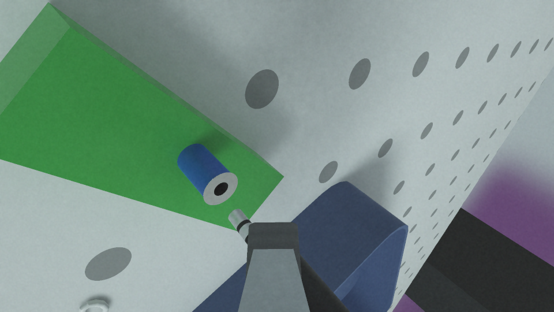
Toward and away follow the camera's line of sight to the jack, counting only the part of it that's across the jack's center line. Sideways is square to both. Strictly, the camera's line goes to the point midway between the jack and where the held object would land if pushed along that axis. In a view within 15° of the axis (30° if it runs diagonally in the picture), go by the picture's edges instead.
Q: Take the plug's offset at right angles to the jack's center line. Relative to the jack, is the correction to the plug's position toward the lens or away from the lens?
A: Away from the lens
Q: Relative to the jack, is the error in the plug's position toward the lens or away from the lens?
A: Toward the lens
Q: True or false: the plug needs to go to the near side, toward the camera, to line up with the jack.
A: False
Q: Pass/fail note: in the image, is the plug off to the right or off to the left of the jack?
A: Off to the left
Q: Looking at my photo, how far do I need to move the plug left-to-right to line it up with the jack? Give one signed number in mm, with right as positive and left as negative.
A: +1.6 mm
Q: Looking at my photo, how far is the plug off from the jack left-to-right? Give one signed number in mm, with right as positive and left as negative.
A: -1.6 mm
